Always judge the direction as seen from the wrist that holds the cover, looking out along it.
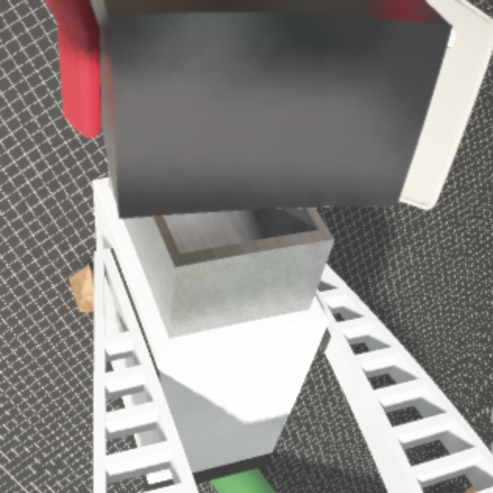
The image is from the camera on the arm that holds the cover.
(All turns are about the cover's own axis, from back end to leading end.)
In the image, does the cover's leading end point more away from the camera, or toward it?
Away
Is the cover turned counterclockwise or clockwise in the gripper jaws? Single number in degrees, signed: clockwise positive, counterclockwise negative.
30
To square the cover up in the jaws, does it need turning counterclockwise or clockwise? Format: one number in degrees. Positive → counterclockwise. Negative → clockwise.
30
